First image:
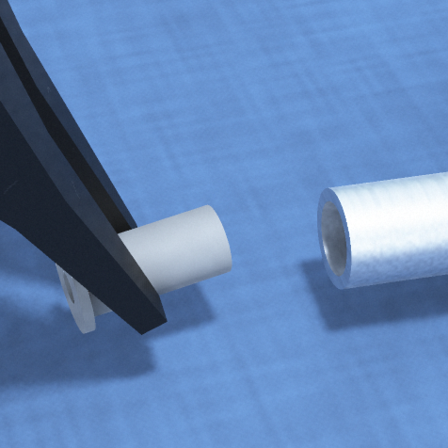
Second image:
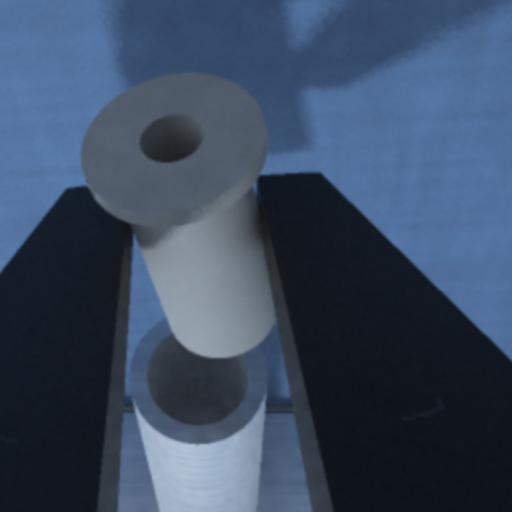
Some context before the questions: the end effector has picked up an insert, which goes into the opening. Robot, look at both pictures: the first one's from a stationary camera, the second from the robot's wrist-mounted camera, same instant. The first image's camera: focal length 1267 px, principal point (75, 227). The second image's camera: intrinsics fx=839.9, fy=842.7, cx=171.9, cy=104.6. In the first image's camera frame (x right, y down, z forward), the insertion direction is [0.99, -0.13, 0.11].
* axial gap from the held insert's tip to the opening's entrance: 21.4 mm
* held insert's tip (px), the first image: (217, 238)
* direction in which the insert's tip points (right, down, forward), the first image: [0.94, -0.30, 0.15]
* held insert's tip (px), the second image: (222, 306)
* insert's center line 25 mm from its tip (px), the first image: (92, 279)
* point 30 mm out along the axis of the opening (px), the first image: (177, 260)
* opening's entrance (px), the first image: (333, 238)
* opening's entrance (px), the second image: (197, 373)
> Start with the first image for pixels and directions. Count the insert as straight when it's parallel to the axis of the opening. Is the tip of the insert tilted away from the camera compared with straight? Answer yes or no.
yes
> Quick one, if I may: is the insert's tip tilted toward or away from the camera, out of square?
Away
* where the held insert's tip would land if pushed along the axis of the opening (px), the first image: (328, 223)
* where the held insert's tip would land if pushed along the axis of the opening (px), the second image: (224, 377)
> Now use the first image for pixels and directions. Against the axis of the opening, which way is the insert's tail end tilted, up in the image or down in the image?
down
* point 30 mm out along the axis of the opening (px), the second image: (189, 266)
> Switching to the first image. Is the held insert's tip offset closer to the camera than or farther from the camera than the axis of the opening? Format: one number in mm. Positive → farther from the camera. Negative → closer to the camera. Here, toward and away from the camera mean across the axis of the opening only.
2.1
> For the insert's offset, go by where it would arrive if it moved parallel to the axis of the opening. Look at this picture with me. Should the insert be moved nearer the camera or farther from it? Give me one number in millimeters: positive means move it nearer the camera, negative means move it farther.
+2.1 mm
